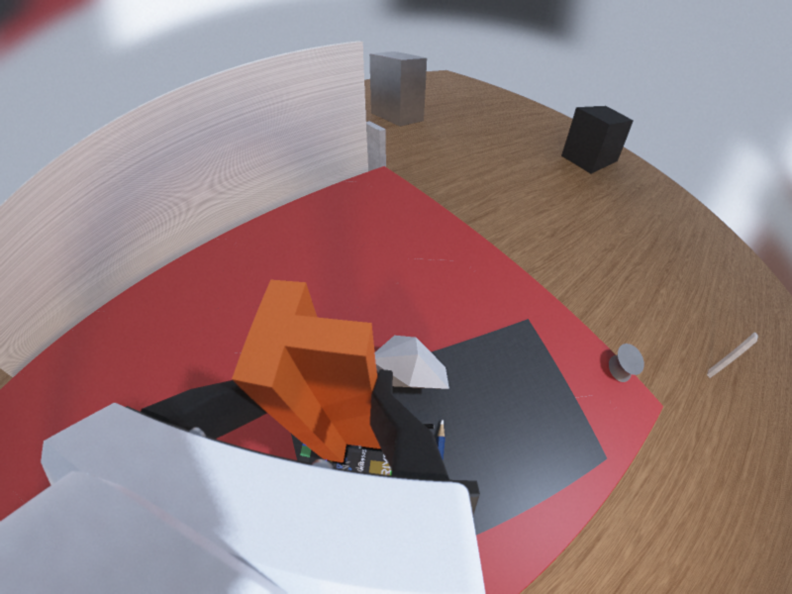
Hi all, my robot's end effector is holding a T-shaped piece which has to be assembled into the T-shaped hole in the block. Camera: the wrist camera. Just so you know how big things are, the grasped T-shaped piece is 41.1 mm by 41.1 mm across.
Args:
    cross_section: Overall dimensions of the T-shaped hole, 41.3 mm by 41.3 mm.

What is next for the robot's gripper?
It's lined up and straight, so guide it straight in.
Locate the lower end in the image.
x=355, y=437
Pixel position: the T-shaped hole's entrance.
x=356, y=440
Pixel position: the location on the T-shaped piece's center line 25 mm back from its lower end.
x=351, y=429
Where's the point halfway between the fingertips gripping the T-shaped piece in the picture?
x=335, y=379
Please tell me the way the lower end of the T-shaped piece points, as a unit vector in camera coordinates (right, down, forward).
[0.00, 0.60, 0.80]
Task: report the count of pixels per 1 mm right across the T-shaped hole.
1.3
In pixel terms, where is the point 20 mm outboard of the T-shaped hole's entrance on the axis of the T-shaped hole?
x=353, y=434
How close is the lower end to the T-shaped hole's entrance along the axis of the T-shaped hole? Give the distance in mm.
Can't tell exactly from nearly end-on: probably 0 to 19 mm. A side view would help.
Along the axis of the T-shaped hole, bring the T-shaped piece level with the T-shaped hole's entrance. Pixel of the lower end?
x=356, y=440
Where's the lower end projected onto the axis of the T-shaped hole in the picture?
x=355, y=437
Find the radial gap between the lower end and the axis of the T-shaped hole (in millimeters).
0
